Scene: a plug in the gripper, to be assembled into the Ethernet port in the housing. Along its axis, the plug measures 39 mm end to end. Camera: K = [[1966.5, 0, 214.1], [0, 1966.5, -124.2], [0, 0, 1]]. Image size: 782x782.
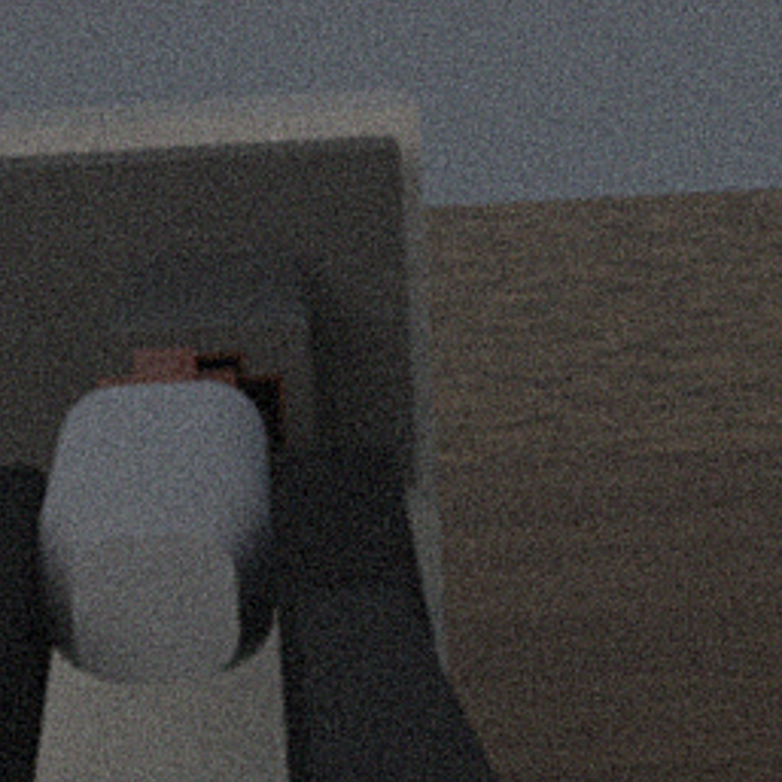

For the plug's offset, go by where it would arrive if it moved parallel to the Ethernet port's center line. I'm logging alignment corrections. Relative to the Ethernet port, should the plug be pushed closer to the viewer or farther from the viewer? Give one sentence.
It should be pushed farther from the viewer.
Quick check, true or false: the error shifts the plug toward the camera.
True
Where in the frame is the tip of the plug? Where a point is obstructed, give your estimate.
(169, 411)
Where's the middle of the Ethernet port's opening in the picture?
(213, 420)
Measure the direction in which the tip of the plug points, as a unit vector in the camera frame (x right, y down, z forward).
[0.00, -0.05, 1.00]
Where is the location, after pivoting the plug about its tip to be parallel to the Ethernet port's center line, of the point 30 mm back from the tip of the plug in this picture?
(158, 551)
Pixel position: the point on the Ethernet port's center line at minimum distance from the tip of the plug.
(213, 448)
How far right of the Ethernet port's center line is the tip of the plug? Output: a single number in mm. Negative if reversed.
-3.9
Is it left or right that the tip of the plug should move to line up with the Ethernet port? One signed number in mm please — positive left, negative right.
-3.9
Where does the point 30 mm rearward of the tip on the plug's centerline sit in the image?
(159, 551)
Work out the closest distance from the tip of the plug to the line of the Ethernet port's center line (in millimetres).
4.9 mm
